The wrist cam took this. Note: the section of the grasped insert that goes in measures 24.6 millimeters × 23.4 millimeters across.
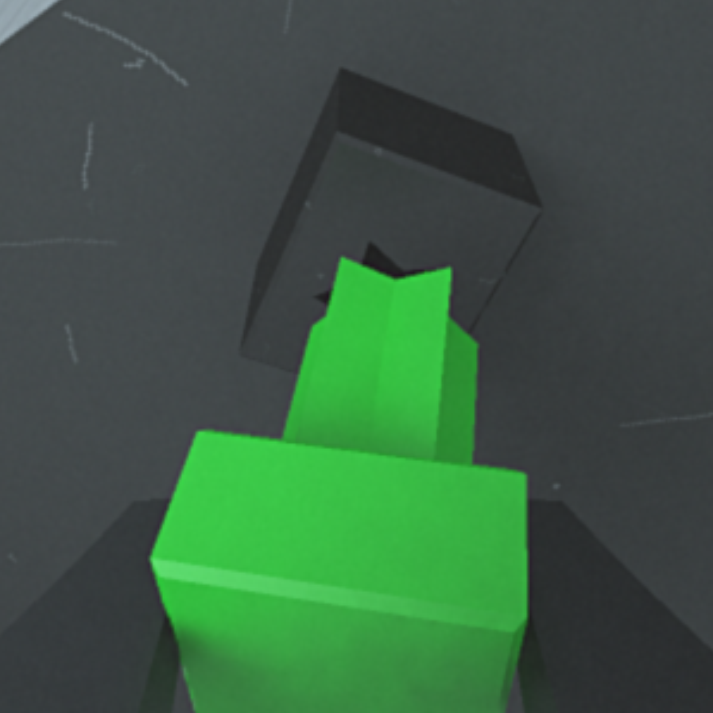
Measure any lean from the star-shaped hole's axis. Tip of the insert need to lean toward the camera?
No
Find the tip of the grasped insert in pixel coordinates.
[394, 316]
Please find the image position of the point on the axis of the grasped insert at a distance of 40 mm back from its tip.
[351, 586]
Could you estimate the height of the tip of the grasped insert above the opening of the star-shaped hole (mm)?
30.7 mm
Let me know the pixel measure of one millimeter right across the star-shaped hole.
5.3
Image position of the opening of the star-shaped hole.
[386, 301]
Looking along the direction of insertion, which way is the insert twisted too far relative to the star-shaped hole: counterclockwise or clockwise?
counterclockwise
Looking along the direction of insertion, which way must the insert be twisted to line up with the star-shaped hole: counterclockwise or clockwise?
clockwise
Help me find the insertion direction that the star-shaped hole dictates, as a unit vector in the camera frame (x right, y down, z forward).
[0.01, -0.45, 0.89]
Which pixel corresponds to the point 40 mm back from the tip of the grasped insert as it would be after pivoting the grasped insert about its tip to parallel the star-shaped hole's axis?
[410, 553]
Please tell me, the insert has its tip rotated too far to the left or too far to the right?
Too far to the right.
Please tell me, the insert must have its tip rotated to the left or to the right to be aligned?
To the left.
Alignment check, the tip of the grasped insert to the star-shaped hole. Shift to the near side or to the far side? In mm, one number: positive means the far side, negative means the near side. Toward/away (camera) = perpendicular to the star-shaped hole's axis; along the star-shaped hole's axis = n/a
19.2
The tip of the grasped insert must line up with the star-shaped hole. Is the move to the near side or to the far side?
far side
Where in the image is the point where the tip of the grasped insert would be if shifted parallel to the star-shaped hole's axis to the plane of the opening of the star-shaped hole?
[387, 212]
